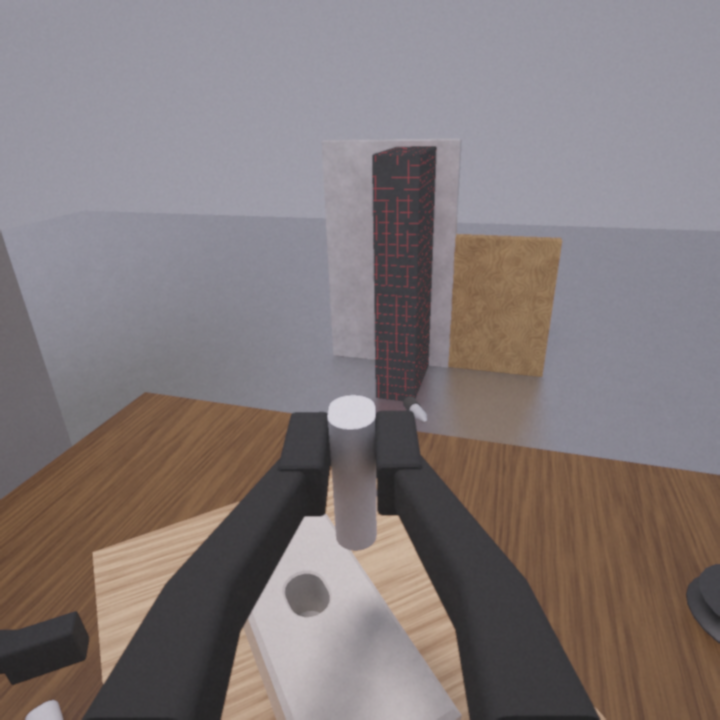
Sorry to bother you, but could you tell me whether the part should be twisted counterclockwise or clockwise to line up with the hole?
Counterclockwise
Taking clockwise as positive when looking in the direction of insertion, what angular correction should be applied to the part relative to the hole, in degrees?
-29°
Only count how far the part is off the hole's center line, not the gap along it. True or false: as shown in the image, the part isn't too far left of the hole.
True
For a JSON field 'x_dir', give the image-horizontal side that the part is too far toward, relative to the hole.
right
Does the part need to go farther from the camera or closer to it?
Farther from the camera, by 10.3 mm.
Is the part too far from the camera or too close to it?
Too close to the camera, by 10.3 mm.
